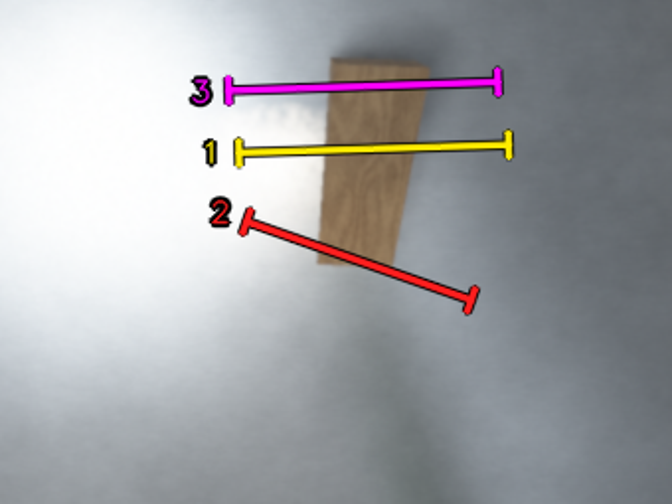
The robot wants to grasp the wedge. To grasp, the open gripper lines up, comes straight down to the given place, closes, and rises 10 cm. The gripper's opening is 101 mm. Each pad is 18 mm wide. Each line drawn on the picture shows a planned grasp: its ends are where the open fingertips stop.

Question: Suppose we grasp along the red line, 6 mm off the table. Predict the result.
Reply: It slips out of the fingers as they lift.
